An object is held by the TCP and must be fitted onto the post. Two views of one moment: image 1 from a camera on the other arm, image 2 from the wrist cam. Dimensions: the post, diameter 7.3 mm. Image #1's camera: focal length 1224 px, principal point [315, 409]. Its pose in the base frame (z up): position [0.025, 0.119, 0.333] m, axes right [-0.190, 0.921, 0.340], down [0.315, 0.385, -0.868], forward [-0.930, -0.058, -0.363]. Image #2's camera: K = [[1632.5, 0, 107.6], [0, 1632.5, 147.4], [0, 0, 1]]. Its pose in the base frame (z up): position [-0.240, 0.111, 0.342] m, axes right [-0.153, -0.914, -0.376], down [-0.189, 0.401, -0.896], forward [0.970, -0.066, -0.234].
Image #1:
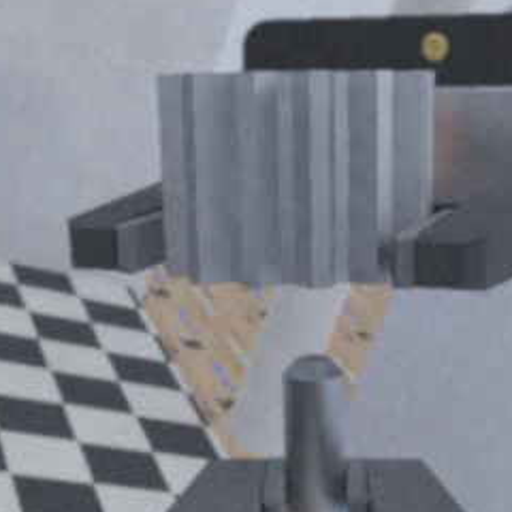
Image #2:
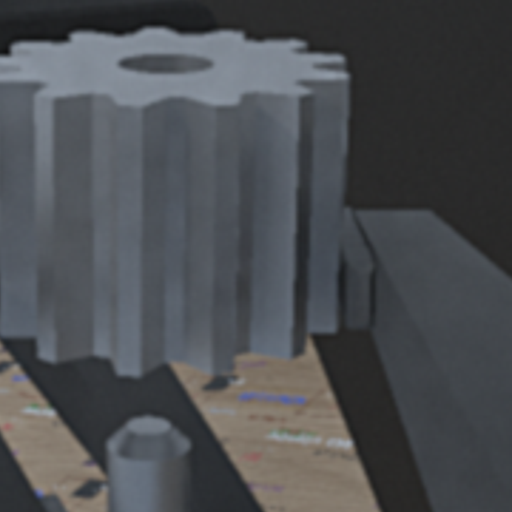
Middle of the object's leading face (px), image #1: [298, 268]
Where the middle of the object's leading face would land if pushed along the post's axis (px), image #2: [163, 423]
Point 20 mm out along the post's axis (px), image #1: [308, 183]
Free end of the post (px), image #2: [148, 425]
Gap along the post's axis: 10.5 mm
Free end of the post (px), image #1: [312, 358]
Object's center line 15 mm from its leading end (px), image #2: [165, 138]
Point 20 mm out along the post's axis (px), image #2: [148, 201]
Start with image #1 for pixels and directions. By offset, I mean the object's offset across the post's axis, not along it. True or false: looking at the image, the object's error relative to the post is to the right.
False
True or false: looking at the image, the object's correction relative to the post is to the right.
True
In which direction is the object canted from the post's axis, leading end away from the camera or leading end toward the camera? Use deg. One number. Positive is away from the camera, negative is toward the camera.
-2
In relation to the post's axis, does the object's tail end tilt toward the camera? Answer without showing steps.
No
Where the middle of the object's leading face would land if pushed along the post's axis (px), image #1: [300, 358]
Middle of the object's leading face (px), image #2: [163, 307]
